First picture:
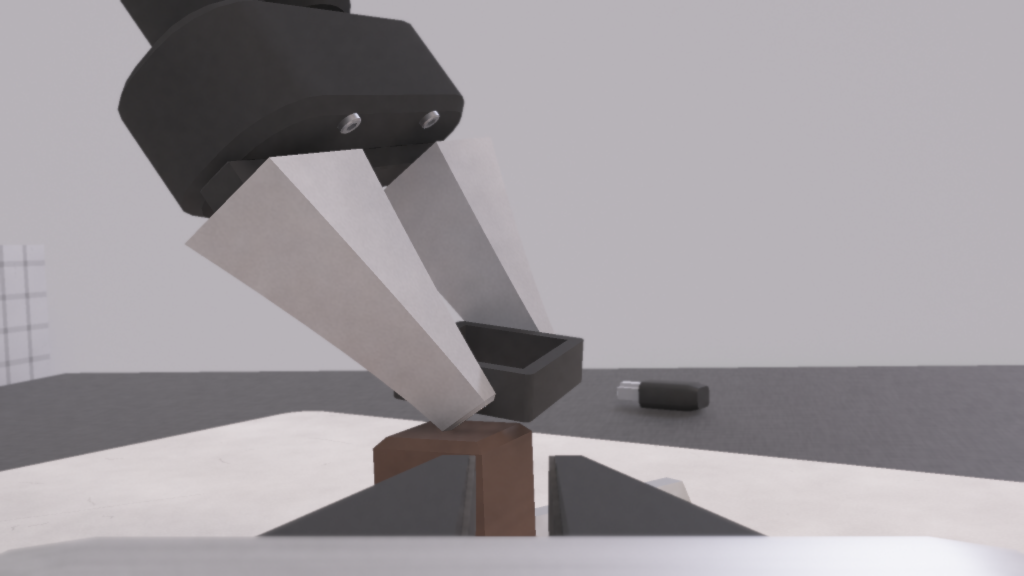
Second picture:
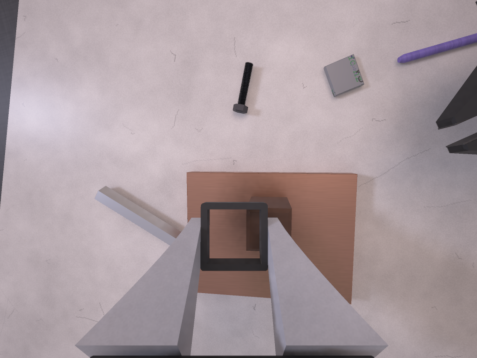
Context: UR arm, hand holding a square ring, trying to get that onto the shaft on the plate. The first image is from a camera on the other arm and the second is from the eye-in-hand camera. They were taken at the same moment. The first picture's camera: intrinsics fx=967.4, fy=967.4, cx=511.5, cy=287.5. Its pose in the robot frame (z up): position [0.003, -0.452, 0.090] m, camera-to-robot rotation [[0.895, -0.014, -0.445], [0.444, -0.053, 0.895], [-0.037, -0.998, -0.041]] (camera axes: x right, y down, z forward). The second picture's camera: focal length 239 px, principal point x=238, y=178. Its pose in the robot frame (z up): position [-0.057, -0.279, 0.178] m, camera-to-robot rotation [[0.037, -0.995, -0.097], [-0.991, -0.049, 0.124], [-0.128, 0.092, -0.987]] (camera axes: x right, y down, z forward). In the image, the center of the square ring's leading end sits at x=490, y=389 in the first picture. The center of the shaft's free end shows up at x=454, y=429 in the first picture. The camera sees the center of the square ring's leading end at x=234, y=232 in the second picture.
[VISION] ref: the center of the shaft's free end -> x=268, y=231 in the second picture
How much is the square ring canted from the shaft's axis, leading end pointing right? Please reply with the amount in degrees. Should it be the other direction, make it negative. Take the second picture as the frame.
-5
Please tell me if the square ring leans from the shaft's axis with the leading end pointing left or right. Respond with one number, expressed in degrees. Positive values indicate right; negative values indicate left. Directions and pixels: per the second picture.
-5
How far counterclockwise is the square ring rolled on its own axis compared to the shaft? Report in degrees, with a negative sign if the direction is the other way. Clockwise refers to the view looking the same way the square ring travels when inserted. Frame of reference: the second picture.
1
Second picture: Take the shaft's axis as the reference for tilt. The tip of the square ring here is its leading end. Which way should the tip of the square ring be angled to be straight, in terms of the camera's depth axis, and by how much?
Toward the camera, 9°
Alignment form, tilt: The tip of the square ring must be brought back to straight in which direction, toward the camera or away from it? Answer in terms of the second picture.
The tip must be brought back 9° toward the camera.
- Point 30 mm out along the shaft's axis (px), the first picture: x=448, y=283
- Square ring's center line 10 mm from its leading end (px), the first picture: x=492, y=346
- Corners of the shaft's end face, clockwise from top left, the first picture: x=386, y=436, x=435, y=419, x=519, y=422, x=476, y=441
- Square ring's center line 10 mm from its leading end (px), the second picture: x=234, y=236
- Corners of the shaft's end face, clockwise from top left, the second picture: x=249, y=211, x=288, y=213, x=287, y=250, x=249, y=248
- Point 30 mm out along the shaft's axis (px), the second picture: x=268, y=253
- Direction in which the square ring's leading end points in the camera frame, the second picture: [0.00, 0.04, 1.00]
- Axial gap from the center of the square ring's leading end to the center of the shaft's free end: 5.7 mm
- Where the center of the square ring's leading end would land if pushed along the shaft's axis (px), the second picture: x=236, y=229
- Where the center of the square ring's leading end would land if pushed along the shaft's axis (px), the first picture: x=491, y=415
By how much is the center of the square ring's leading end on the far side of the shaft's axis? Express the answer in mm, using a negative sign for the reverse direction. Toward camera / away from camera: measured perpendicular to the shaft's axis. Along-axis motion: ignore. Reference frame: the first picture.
15.5
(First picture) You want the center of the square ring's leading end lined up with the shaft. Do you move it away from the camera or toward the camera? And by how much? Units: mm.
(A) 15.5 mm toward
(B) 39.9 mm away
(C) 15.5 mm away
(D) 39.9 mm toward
A
